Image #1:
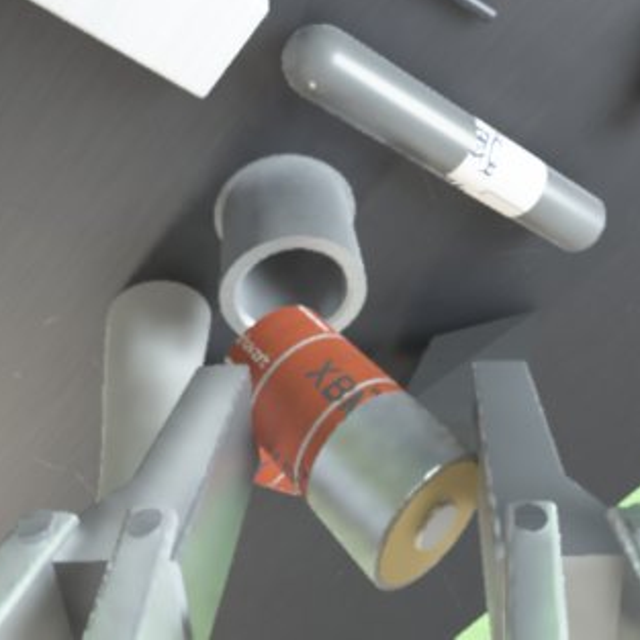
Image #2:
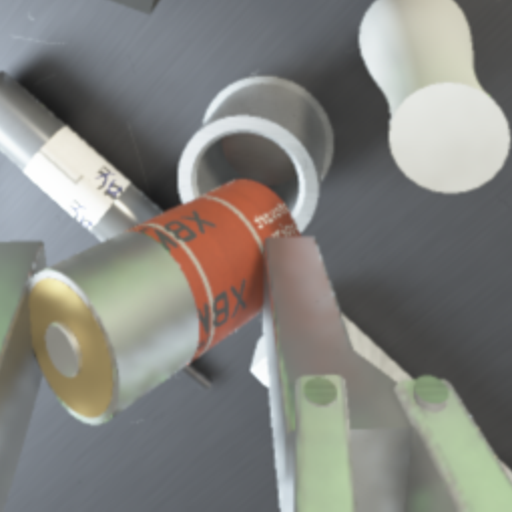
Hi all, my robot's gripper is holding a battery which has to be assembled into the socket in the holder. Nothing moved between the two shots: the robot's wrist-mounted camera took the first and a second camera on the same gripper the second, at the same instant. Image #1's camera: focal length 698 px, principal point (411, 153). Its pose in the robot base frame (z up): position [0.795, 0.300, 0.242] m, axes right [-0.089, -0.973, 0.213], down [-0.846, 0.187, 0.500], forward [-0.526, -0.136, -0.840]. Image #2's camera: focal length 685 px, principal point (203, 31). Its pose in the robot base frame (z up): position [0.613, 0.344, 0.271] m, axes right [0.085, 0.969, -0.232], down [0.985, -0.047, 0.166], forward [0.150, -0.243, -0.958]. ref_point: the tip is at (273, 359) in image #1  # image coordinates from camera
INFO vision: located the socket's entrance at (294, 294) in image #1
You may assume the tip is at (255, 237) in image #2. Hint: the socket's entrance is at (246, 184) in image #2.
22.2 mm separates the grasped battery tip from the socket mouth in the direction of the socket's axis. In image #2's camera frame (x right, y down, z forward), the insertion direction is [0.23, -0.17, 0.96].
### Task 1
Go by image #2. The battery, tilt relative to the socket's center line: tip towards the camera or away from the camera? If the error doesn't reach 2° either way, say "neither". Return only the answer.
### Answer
Towards
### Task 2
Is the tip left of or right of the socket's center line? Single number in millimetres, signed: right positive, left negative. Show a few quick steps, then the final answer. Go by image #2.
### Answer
Tip at (255, 237), socket at (246, 184)
Gap along the axis ≈ 22.2 mm
Pushed straight in, it lands at (270, 196)
Its miss has a component of 26.4 px right
Scale that way ≈ 4.06 px/mm
Offset = 26.4 / 4.06 = 6.5 mm
Final answer: 6.5
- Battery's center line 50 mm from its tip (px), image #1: (433, 522)
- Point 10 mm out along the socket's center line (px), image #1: (298, 323)
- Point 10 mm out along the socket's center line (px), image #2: (239, 200)
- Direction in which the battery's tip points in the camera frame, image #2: [0.68, -0.15, 0.71]
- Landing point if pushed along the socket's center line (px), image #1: (268, 290)
